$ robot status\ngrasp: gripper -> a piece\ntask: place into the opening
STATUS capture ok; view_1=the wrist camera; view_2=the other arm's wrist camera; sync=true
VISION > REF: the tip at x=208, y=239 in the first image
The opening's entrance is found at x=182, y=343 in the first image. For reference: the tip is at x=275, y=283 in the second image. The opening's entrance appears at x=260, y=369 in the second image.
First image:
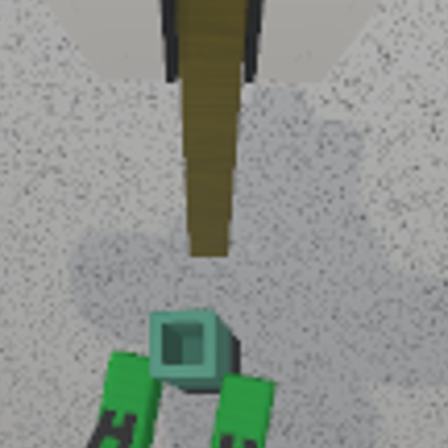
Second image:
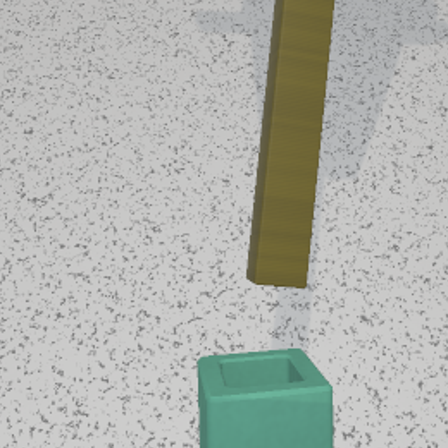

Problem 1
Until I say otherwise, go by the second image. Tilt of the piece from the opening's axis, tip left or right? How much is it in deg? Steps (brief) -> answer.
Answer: Tip at x=275, y=283
30 mm back along its center line: x=297, y=67
If it were straight, that would be at x=270, y=60
The difference has a component of 27.1 px right
At about 7.4 px/mm, that's 27.1 / 7.4 = 3.7 mm
Its rear end leans asin(3.7 / 30) = 7° that way, so its tip points left
=> 7 degrees left
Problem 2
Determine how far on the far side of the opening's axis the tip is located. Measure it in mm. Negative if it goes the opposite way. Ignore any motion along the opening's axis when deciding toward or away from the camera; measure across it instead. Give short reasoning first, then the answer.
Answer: The second image: tip at x=275, y=283, opening at x=260, y=369
The first image: tip at x=208, y=239, opening at x=182, y=343
Let g be the gap along the axis, d the offset away from the second image's camera, and s the offset to the right in the second image
s ≈ 1.9 mm
In the second image it looks 11.2 mm out along the axis: 0.94 g + 0.35 d - 0.01 s = 11.2
In the first image it looks -17.6 mm across the axis (down is positive): -0.9 d - 0.44 s = -17.6
Solving: g = 5.0 mm, d = 18.6 mm
=> 18.6
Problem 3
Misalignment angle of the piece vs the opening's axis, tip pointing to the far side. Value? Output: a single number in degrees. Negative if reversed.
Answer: -7
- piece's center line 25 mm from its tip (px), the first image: x=209, y=186
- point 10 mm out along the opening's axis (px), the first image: x=172, y=335
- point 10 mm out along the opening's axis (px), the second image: x=258, y=274
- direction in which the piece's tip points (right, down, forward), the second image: [-0.10, 0.99, -0.05]
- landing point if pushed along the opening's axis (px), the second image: x=275, y=319
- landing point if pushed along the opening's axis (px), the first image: x=212, y=245
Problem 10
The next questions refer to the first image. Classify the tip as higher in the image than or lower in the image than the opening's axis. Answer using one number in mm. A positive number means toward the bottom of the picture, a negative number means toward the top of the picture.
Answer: -17.9
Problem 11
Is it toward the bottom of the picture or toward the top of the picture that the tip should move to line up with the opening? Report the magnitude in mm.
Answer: 17.9 mm down
